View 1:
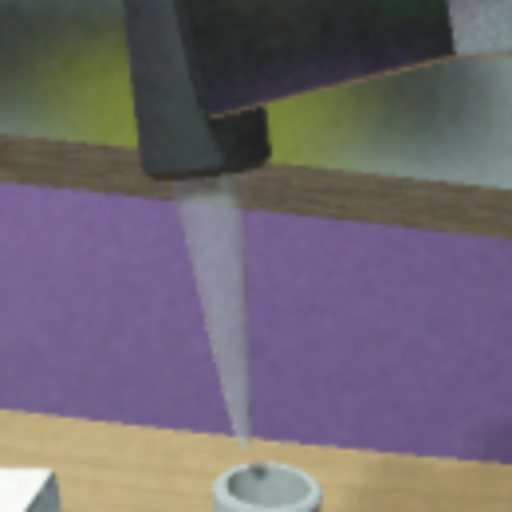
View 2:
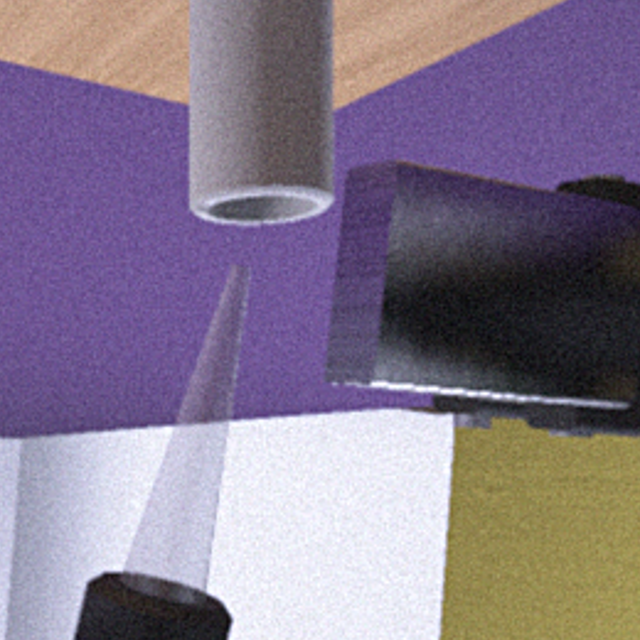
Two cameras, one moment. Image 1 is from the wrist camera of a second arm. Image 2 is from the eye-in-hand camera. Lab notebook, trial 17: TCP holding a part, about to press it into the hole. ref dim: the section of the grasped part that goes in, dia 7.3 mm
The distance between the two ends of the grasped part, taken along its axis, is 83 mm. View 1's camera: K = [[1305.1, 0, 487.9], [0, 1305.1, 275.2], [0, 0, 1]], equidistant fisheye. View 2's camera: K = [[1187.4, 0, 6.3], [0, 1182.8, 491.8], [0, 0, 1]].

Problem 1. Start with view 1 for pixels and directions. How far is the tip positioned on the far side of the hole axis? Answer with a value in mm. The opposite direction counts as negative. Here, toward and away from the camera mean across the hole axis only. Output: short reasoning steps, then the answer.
View 1: tip at (245, 446), hole at (268, 486)
View 2: tip at (241, 267), hole at (260, 209)
Let g be the gap along the axis, d the offset away from view 1's camera, and s the offset to the right in view 1
s ≈ -2.5 mm
In view 1 it looks 3.8 mm out along the axis: 0.88 g + 0.48 d + 0.01 s = 3.8
In view 2 it looks -1.5 mm across the axis (right is positive): -0.89 d + 0.47 s = -1.5
Solving: g = 4.1 mm, d = 0.4 mm
So: 0.4
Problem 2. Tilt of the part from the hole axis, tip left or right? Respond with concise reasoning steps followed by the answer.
Tip at (245, 446)
30 mm back along its center line: (204, 144)
If it were straight, that would be at (264, 151)
The difference has a component of 62.1 px left
At about 10.68 px/mm, that's 62.1 / 10.68 = 5.8 mm
Its tail end leans asin(5.8 / 30) = 11° that way, so its tip points right
So: Right
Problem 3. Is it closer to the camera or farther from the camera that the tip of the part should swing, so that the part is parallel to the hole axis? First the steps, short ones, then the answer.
If it were straight, the part would be seen about 63° from end-on
It's seen about 73° from end-on
Its tail end leans 73 - 63 = 10° farther from the camera, so its tip points closer to the camera
So: Farther
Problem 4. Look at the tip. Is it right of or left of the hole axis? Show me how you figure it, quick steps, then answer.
Tip at (245, 446), hole at (268, 486)
Gap along the axis ≈ 4.1 mm
Pushed straight in, it lands at (243, 482)
Its miss has a component of 24.8 px left
Scale that way ≈ 9.94 px/mm
Offset = 24.8 / 9.94 = 2.5 mm
So: Left
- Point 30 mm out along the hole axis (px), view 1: (288, 198)
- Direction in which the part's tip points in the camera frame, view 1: [0.10, 0.98, 0.18]
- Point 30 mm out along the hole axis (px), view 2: (261, 590)
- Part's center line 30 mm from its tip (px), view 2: (154, 621)
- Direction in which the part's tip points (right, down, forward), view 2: [0.22, -0.97, -0.14]
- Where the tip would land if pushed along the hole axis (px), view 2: (241, 216)
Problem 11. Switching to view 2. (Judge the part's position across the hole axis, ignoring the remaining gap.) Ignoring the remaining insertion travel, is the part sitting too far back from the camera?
Yes.
